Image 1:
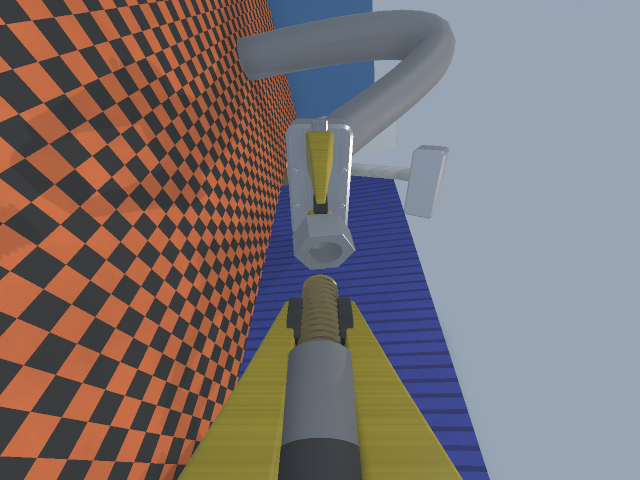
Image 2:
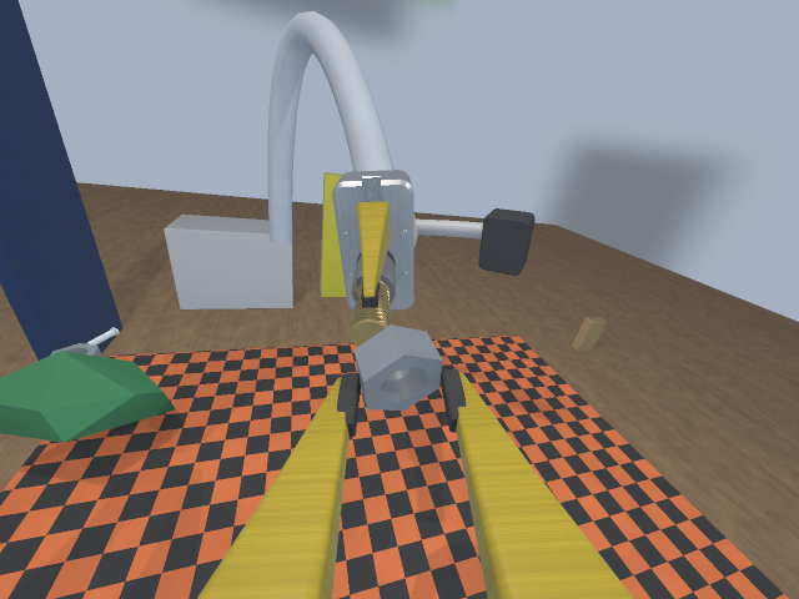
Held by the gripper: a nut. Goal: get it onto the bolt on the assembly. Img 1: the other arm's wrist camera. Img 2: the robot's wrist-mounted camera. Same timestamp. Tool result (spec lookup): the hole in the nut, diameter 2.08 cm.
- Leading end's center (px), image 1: (325, 253)
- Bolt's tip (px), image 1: (320, 287)
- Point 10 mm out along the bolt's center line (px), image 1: (320, 275)
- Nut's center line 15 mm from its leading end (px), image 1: (321, 234)
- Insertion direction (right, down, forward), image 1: [0.00, 0.54, -0.84]
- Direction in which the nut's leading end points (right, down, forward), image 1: [0.13, 0.75, -0.65]
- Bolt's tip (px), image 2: (369, 336)
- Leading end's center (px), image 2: (391, 354)
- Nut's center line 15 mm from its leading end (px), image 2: (402, 381)
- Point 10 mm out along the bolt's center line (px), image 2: (368, 350)
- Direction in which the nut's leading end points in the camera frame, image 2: [-0.32, -0.60, 0.74]
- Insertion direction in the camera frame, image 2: [-0.03, -0.53, 0.85]
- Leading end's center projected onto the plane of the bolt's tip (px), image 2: (391, 330)
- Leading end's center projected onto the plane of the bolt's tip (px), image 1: (325, 272)
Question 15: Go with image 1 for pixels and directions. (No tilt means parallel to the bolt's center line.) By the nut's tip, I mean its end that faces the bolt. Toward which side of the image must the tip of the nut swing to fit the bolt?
Left
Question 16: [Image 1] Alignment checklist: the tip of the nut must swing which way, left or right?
left
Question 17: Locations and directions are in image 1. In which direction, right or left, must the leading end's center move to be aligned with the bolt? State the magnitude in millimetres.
Left, 3.3 mm
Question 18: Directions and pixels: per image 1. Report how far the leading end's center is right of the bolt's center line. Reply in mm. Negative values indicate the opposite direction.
3.3
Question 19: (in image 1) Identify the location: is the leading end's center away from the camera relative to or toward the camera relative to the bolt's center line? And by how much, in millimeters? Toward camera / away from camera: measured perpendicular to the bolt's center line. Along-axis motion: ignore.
Toward, 10.9 mm
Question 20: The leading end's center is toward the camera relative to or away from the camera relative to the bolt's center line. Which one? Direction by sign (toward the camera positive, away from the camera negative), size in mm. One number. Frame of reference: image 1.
10.9
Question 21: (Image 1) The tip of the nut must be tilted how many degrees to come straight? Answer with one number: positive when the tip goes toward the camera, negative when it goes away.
+17°
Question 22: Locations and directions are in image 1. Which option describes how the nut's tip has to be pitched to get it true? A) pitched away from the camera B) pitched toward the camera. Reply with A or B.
B
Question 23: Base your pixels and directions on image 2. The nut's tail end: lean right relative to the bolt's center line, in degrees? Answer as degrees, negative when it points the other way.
17
